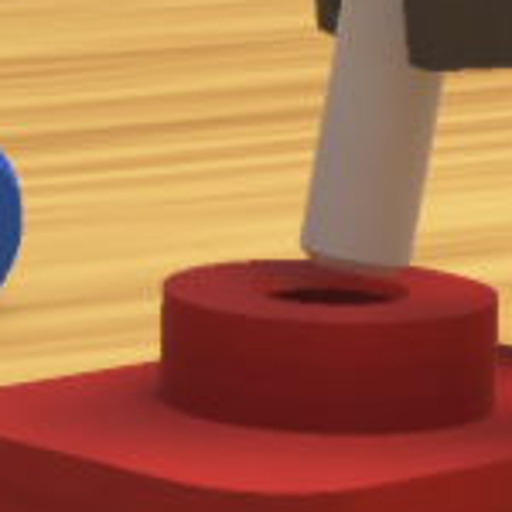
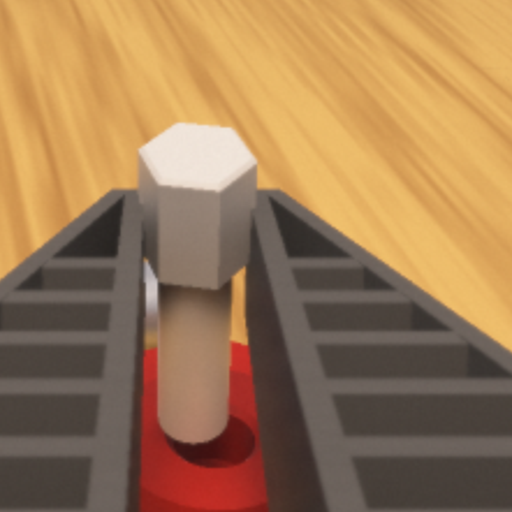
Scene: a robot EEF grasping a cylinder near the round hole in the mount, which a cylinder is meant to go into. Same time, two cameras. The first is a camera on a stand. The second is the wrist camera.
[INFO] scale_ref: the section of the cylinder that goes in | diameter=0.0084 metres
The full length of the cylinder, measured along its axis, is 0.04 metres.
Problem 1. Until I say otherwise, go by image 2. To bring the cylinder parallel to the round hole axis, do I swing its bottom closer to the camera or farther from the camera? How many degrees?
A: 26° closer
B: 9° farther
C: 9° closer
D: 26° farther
C

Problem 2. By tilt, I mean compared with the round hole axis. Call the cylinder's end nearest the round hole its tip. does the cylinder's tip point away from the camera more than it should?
yes

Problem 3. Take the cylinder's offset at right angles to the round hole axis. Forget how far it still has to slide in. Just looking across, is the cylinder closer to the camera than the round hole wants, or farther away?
closer

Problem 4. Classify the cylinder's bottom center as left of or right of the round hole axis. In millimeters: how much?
2.6 mm left

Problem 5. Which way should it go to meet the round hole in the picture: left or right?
Right

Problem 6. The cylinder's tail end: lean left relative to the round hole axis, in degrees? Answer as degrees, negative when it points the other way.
1
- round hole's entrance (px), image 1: (330, 289)
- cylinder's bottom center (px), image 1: (352, 266)
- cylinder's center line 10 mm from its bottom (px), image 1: (376, 133)
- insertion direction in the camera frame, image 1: [-0.03, 0.99, 0.16]
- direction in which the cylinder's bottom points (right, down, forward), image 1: [-0.17, 0.98, 0.12]
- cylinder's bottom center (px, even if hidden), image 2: (192, 420)
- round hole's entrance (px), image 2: (213, 433)
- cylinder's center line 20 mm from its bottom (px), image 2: (195, 294)
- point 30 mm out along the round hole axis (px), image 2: (223, 217)
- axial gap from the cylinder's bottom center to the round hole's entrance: 2.2 mm
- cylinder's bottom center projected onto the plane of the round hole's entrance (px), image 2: (192, 435)
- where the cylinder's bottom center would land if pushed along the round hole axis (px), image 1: (351, 295)
